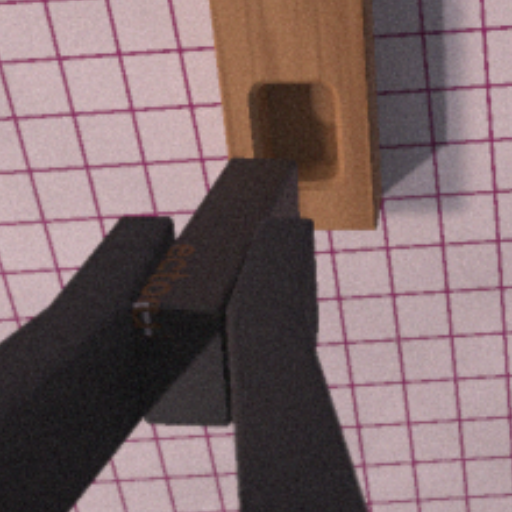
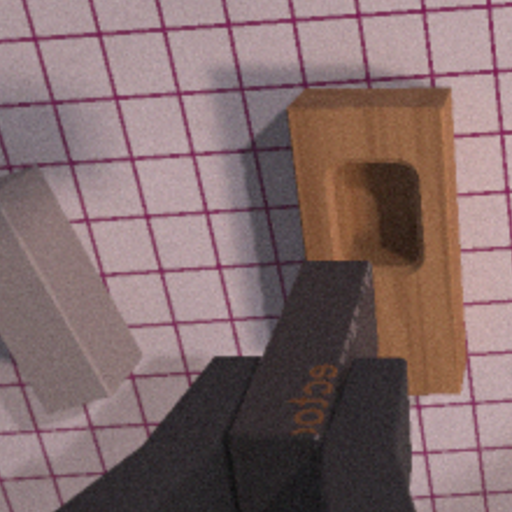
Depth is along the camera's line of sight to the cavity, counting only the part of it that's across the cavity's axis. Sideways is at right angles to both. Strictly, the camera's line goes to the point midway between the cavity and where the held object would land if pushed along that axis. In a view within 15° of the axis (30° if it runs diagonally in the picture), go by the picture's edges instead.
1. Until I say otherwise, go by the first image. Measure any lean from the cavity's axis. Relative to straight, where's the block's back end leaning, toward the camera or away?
It's leaning toward the camera.

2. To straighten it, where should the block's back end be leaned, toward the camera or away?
It should be leaned away from the camera.

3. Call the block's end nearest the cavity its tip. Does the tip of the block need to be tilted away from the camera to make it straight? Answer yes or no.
no

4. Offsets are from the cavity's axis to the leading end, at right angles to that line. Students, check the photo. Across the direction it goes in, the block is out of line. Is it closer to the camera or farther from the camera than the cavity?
Closer

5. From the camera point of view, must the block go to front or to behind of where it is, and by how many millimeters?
To behind, 3 mm

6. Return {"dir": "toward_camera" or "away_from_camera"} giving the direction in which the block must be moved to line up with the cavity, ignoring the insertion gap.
{"dir": "away_from_camera"}

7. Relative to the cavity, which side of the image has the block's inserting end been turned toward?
Right

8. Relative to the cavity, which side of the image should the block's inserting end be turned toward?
Left

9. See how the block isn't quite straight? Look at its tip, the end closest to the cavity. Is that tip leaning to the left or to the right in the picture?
Right
